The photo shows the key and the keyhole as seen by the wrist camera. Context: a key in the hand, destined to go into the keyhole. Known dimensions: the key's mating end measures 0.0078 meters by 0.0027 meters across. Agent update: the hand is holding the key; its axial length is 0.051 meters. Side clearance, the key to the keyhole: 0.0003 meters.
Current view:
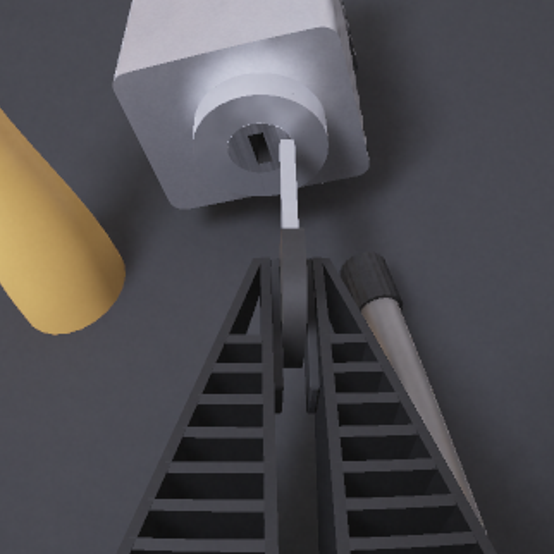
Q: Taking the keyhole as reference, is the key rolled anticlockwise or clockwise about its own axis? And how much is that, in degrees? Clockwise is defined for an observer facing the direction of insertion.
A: clockwise, 16 deg
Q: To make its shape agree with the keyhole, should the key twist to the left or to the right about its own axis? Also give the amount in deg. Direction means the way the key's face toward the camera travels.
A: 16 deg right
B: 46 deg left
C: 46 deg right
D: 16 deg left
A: D
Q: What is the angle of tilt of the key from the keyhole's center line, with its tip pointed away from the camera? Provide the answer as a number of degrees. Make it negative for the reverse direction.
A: 2
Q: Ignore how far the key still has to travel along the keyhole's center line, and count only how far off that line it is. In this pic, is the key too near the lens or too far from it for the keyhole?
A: Too near
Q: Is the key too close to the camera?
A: Yes.
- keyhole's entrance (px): [260, 148]
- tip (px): [286, 145]
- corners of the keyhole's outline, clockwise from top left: [247, 135], [262, 132], [272, 161], [258, 164]
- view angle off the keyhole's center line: 41 deg
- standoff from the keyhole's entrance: 1.1 mm
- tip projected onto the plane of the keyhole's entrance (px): [286, 141]
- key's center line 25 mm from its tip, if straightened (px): [290, 235]
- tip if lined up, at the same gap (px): [260, 152]
